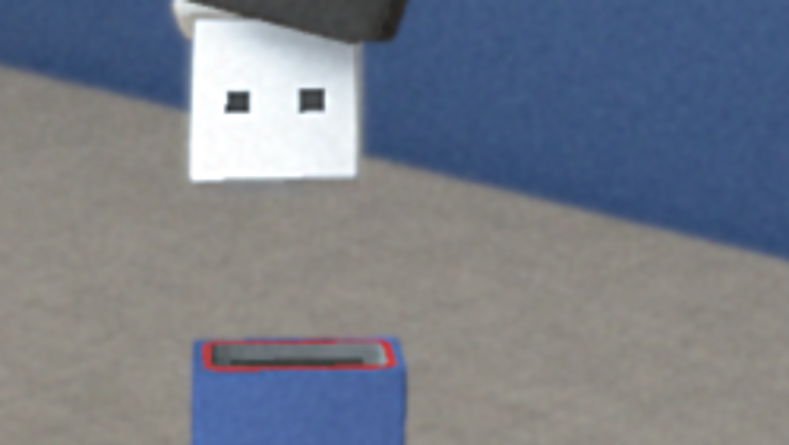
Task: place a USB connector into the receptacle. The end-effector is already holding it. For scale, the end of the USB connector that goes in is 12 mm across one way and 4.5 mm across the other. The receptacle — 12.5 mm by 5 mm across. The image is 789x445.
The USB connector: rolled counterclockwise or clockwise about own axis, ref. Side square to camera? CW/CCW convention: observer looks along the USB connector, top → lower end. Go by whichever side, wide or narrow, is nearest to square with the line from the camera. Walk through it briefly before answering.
Across its lower end, its midline runs from [193, 189] to [359, 186]
Square to the camera, that would run from [192, 187] to [360, 187]
So it's rolled about 5° clockwise
Final answer: Clockwise
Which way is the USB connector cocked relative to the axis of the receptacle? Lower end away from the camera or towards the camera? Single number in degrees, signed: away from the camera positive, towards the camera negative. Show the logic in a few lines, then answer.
If it were straight, the USB connector would be seen about 75° from end-on
It's seen about 104° from end-on
Its top leans 104 - 75 = 29° away from the camera, so its lower end points towards the camera
Final answer: -29
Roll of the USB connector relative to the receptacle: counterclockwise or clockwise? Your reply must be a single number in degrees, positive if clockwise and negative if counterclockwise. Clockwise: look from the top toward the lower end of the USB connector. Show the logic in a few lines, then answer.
Across its lower end, its midline runs from [193, 189] to [359, 186]
Matched to the receptacle, that would run from [192, 186] to [359, 188]
So it's rolled about 8° clockwise
Final answer: 8
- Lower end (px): [276, 187]
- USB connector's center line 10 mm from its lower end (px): [277, 51]
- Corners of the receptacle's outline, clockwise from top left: [210, 344], [381, 342], [387, 365], [212, 367]
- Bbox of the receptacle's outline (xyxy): [210, 342, 387, 367]
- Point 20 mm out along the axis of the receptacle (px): [303, 79]
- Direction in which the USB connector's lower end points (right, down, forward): [0.01, 0.89, -0.45]
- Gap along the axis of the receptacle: 12.2 mm
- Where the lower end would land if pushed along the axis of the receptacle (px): [273, 355]
